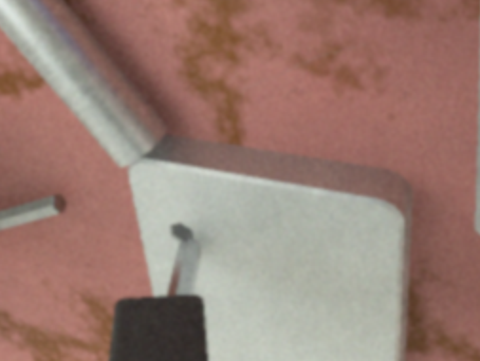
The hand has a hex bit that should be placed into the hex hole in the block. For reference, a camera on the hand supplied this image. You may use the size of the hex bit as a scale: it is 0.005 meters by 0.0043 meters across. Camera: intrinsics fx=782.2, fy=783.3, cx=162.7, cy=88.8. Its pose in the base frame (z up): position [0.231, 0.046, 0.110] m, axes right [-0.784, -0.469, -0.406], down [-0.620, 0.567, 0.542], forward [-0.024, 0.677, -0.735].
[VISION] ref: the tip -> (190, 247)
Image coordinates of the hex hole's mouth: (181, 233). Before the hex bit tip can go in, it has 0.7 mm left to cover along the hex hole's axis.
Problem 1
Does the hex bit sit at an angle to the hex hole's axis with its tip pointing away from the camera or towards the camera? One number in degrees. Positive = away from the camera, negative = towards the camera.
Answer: 14
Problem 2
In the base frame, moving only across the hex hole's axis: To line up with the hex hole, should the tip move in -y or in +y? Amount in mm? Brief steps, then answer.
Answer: Move right ≈ -2.8 mm, along [-0.98, -0.21, 0.00]
Move away from the camera ≈ -1.5 mm, along [-0.21, 0.98, 0.00]
y: -2.8 × -0.21 + -1.5 × 0.98 = -0.9 mm
So: -y, 0.9 mm
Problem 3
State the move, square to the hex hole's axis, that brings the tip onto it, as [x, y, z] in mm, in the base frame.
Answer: [3.1, -0.9, 0.0]
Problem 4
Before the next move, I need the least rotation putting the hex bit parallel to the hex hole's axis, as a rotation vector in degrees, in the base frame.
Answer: [-16, 7, 0]
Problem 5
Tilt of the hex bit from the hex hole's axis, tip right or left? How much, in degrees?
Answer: Left, 10°
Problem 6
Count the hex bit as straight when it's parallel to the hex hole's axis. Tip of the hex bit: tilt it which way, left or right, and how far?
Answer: 10° to the right
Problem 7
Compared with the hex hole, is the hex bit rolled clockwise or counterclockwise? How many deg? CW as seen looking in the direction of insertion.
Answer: Can't tell exactly from this view: somewhere between 20° clockwise and 8° counterclockwise. I'd look again from closer, or from another side.
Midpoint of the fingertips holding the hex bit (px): (163, 349)
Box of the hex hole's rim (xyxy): [170, 224, 193, 242]
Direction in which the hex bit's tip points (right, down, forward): [0.16, -0.44, 0.89]
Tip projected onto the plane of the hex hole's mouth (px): (191, 244)
